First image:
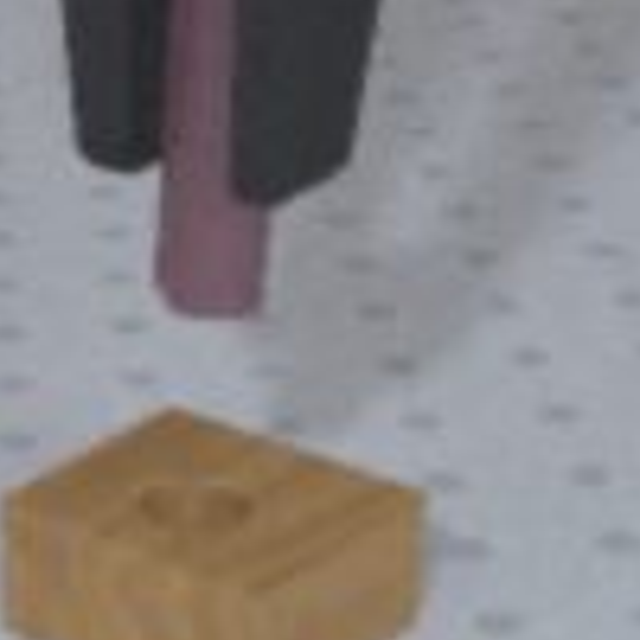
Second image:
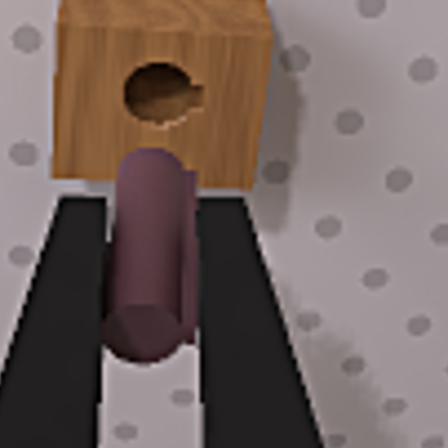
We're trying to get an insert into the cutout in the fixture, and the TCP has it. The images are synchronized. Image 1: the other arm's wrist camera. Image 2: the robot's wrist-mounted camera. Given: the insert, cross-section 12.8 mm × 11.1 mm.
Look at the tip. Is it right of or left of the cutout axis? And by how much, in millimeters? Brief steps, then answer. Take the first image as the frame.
Tip at (213, 301), cutout at (195, 504)
Gap along the axis ≈ 25.6 mm
Pushed straight in, it lands at (205, 506)
Its miss has a component of 10.1 px right
Scale that way ≈ 8.68 px/mm
Offset = 10.1 / 8.68 = 1.2 mm
So: 1.2 mm right
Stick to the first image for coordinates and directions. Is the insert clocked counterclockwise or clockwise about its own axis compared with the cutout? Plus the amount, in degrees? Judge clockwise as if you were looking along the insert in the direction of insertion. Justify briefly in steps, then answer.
Across its tip, its midline runs from (166, 287) to (262, 315)
Matched to the cutout, that would run from (168, 285) to (260, 316)
So it's rolled about 4° counterclockwise
So: 4 degrees counterclockwise
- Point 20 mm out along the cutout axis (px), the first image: (201, 346)
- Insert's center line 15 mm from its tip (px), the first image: (224, 169)
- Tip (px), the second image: (151, 176)
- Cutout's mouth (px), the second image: (159, 95)
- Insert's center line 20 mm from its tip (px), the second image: (146, 255)
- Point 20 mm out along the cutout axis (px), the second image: (159, 155)
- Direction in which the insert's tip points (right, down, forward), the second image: [0.03, -0.53, 0.85]
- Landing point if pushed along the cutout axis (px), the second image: (152, 96)
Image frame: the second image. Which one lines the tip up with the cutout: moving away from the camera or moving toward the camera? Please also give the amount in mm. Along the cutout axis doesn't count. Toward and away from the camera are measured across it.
0.2 mm toward
